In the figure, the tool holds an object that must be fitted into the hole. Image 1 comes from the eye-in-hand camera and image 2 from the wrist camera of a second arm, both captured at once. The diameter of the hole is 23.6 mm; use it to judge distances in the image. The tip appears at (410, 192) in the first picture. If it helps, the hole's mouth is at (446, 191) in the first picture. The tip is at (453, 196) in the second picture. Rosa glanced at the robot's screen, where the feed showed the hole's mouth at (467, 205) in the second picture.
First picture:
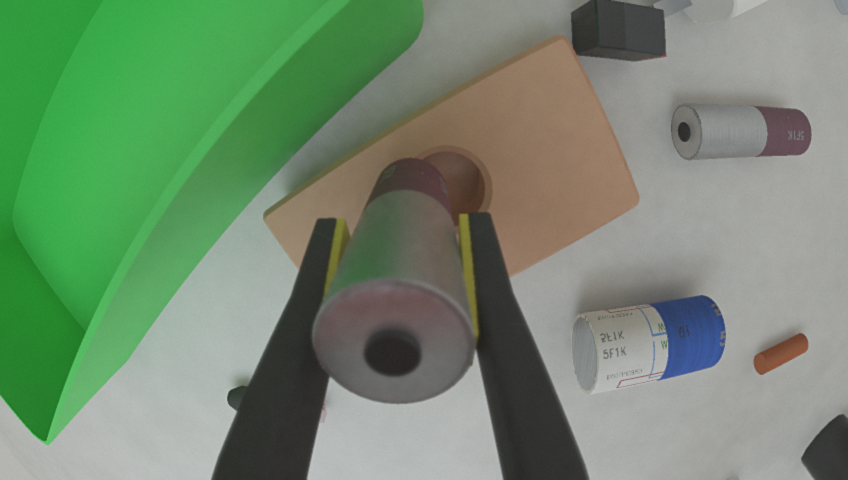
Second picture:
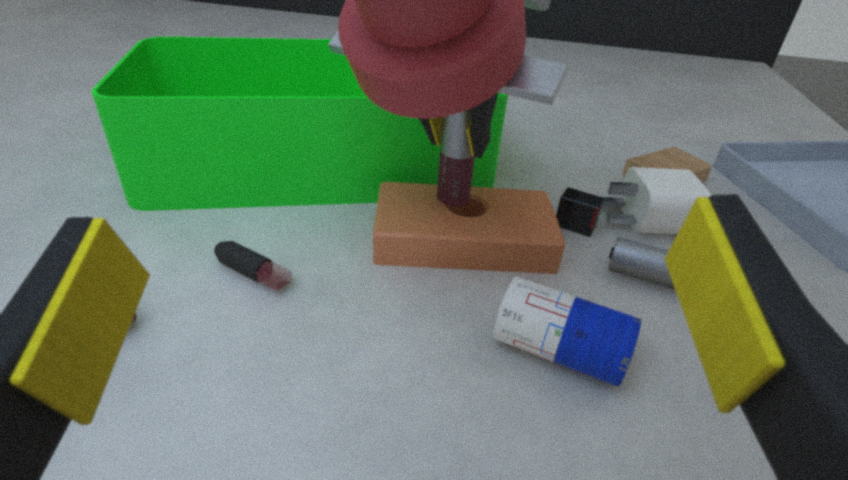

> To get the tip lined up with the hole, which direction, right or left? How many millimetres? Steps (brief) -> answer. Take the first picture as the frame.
Tip at (410, 192), hole at (446, 191)
Gap along the axis ≈ 2.3 mm
Pushed straight in, it lands at (411, 191)
Its miss has a component of 35.2 px left
Scale that way ≈ 3.38 px/mm
Offset = 35.2 / 3.38 = 10.4 mm
So: right, 10.4 mm
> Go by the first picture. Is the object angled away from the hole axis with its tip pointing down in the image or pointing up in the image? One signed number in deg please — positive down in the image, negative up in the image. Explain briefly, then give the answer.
Tip at (410, 192)
50 mm back along its center line: (401, 275)
If it were straight, that would be at (393, 258)
The difference has a component of 17.6 px down in the image
At about 5.41 px/mm, that's 17.6 / 5.41 = 3.3 mm
Its back end leans asin(3.3 / 50) = 4° that way, so its tip points up in the image
So: -4
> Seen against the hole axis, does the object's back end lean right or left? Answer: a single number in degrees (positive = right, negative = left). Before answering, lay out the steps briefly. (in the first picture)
Tip at (410, 192)
50 mm back along its center line: (401, 275)
If it were straight, that would be at (393, 258)
The difference has a component of 7.4 px right
At about 5.88 px/mm, that's 7.4 / 5.88 = 1.3 mm
Its back end leans asin(1.3 / 50) = 1° that way, so its tip points left
So: 1
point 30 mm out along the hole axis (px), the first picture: (450, 221)
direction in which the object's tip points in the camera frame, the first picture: [0.00, -0.40, 0.92]
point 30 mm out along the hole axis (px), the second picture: (472, 161)
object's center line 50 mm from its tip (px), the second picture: (460, 124)
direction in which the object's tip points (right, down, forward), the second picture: [-0.05, 0.77, 0.64]
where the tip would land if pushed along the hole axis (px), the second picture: (452, 199)
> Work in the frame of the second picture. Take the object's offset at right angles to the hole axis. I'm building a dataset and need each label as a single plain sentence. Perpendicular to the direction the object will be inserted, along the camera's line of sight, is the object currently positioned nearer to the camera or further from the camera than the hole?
It is positioned further from the camera.
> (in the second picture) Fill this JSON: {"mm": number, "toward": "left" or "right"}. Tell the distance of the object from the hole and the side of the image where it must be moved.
{"mm": 9.4, "toward": "right"}
